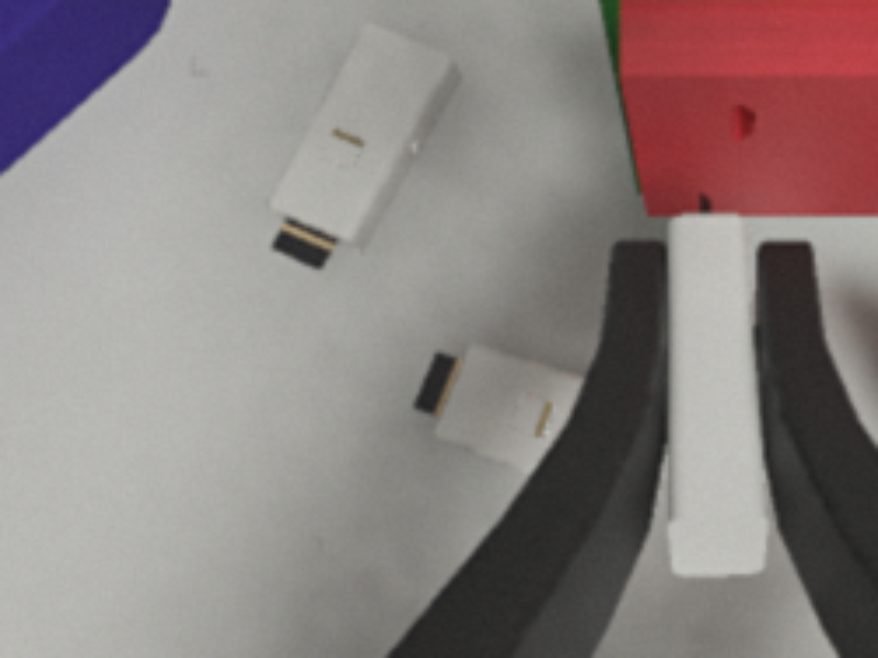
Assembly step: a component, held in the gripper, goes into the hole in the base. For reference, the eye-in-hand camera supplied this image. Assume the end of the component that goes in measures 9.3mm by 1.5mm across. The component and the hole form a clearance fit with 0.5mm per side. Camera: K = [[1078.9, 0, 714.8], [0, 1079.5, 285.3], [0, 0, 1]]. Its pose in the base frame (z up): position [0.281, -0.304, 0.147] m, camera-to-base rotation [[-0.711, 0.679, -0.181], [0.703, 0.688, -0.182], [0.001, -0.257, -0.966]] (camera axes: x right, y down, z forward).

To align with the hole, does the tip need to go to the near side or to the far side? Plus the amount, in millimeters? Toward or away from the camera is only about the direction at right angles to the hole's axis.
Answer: near side, 0.5 mm

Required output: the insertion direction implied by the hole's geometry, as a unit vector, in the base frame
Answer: [-0.70, -0.72, 0.00]

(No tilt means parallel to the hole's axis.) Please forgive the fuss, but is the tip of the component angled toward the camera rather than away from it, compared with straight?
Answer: No

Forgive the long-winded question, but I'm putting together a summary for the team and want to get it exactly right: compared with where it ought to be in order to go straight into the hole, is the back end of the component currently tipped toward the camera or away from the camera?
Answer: Toward

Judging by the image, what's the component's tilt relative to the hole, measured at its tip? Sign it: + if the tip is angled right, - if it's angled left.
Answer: -2°

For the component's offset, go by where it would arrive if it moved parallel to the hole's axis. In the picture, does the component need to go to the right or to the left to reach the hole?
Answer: It needs to go to the right.

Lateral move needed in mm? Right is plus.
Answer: 4.5 mm

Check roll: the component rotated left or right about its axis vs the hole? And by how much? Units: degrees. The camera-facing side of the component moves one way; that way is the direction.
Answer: 0°
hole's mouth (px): (743, 123)
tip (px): (705, 215)
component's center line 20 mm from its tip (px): (711, 368)
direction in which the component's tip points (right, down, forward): [-0.03, -0.84, 0.54]
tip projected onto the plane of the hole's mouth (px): (705, 125)
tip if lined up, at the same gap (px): (744, 213)
